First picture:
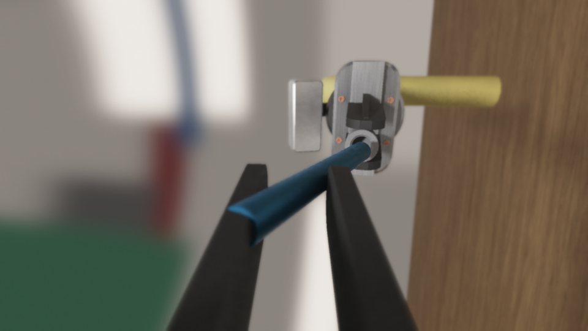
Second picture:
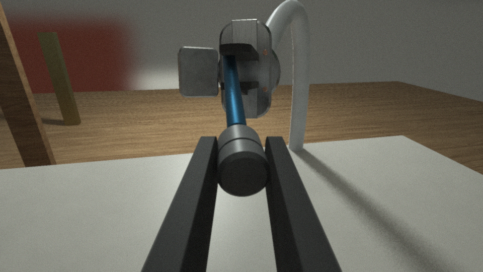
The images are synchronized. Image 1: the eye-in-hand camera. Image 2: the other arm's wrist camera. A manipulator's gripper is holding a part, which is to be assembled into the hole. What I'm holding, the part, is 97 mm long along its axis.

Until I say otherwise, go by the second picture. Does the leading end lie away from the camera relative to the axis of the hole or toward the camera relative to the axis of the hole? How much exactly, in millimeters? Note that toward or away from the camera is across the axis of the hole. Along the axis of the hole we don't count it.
0 mm
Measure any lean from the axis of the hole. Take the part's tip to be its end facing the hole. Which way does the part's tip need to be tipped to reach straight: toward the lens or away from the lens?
Toward the lens, by 14°.
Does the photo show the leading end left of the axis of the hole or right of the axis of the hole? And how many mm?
0 mm
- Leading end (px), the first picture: (361, 151)
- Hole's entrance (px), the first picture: (361, 146)
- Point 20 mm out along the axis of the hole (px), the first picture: (361, 153)
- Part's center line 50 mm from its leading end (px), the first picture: (324, 174)
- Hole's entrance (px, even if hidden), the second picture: (238, 144)
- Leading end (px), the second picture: (237, 130)
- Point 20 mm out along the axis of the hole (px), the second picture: (235, 125)
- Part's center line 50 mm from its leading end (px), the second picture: (231, 81)
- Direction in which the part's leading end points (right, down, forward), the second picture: [0.08, 0.63, -0.77]
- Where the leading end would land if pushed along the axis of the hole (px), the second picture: (239, 143)
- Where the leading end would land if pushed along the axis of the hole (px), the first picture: (361, 146)
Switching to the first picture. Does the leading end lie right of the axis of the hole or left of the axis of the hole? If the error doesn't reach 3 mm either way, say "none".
none
